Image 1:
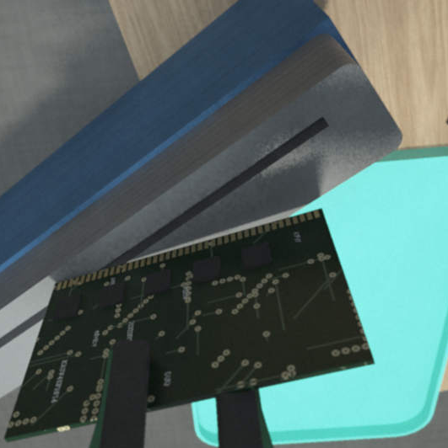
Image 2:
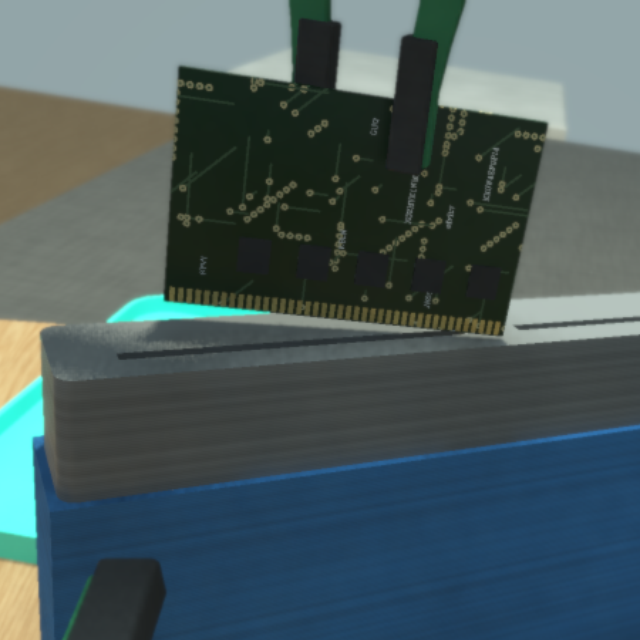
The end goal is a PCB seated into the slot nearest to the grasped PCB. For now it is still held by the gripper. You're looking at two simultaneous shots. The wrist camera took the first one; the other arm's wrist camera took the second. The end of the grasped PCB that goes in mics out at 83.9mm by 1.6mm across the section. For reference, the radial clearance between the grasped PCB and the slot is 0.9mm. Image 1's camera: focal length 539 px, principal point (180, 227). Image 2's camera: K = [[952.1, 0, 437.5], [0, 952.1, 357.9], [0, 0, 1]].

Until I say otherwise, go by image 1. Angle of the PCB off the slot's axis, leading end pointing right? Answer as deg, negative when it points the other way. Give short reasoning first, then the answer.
Leading end at (181, 249)
50 mm back along its center line: (175, 387)
If it were straight, that would be at (183, 384)
The difference has a component of 7.9 px left
At about 4.55 px/mm, that's 7.9 / 4.55 = 1.7 mm
Its back end leans asin(1.7 / 50) = 2° that way, so its leading end points right
So: 2
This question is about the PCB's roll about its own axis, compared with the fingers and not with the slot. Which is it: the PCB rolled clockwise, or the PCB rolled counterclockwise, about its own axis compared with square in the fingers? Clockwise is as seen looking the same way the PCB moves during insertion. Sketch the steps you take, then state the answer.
Across its leading end, its midline runs from (61, 283) to (315, 211)
Square in the fingers, that would run from (47, 247) to (317, 251)
So it's rolled about 21° counterclockwise
So: counterclockwise
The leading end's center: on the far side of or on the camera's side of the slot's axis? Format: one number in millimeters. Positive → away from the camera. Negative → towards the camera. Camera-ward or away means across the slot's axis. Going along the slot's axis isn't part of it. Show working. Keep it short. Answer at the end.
Image 1: leading end at (181, 249), slot at (196, 209)
Image 2: leading end at (339, 318), slot at (305, 343)
Let g be the gap along the axis, d the offset away from image 1's camera, and s the offset to the right in image 1
s ≈ -4.7 mm
In image 1 it looks 11.6 mm out along the axis: 0.53 g + 0.85 d + 0.02 s = 11.6
In image 2 it looks 6.7 mm out along the axis: 0.92 g + 0.39 d + 0.1 s = 6.7
Solving: g = 2.7 mm, d = 12.1 mm
So: 12.1
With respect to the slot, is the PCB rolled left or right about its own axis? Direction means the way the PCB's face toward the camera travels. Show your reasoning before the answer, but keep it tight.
Across its leading end, its midline runs from (61, 283) to (315, 211)
Matched to the slot, that would run from (85, 309) to (297, 176)
So it's rolled about 18° right
So: right
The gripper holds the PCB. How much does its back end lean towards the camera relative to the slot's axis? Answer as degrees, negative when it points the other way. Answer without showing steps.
-1
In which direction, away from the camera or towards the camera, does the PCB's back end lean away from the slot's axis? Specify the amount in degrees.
away, 1 degree
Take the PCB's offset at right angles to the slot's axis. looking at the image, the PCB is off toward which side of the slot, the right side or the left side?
the left side
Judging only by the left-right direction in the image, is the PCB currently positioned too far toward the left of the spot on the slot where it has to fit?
Yes
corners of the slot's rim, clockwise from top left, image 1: (86, 278), (321, 117), (328, 126), (93, 284)
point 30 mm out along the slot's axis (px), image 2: (315, 221)
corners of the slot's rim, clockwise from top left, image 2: (117, 353), (458, 329), (464, 334), (120, 359)
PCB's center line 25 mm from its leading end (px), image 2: (352, 221)
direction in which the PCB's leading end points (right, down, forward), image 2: [-0.17, 0.91, 0.39]
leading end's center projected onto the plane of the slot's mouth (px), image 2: (338, 328)
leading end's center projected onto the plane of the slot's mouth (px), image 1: (181, 244)
